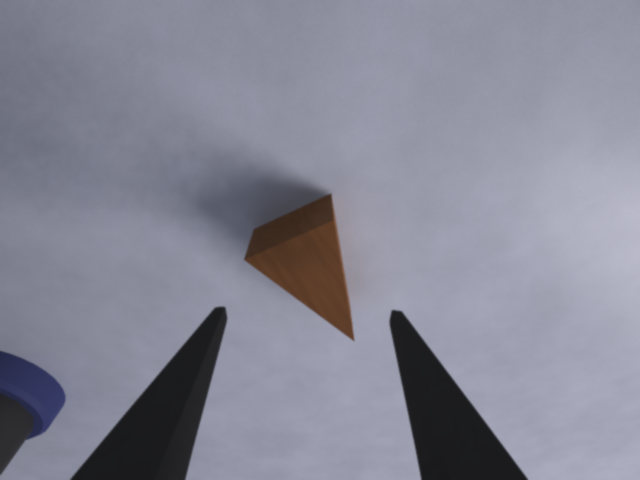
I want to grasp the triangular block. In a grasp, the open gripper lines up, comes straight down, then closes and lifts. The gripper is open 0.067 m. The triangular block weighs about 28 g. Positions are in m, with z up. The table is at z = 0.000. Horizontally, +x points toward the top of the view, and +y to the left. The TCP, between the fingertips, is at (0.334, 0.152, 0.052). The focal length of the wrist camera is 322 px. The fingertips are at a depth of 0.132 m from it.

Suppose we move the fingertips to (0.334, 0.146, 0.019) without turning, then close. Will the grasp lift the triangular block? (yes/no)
yes

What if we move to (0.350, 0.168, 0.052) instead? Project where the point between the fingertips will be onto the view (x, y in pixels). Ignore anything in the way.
(265, 284)

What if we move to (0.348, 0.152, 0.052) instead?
(308, 287)

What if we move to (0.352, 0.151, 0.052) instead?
(310, 279)

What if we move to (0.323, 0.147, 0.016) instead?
(318, 278)
